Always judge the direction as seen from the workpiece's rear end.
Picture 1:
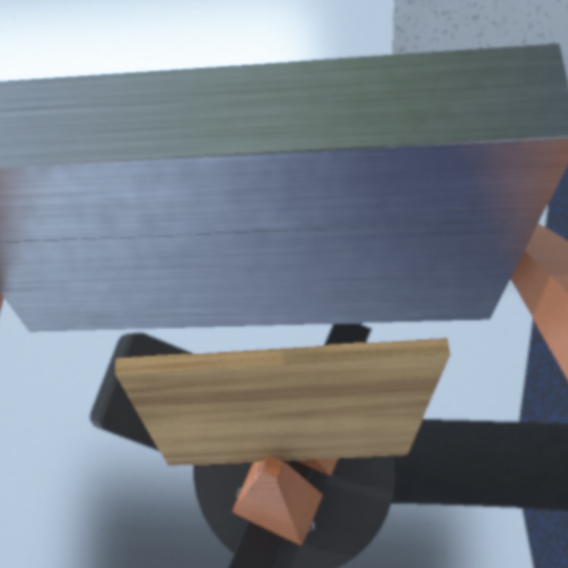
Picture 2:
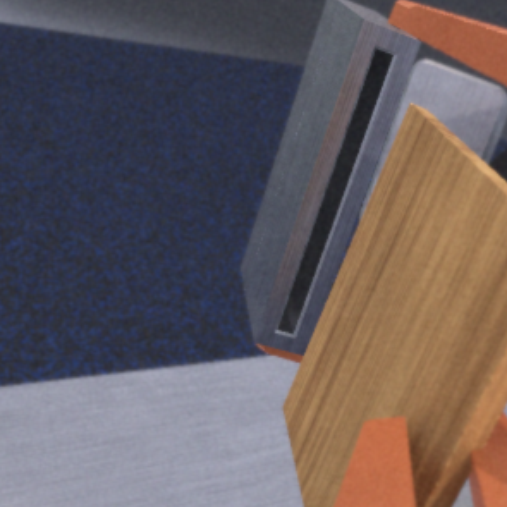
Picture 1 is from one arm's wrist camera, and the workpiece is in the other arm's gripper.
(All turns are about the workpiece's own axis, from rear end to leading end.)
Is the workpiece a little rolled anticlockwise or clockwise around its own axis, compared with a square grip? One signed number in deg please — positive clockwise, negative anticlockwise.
27.9
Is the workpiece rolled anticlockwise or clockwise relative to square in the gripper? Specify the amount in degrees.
Clockwise, 27.9 degrees
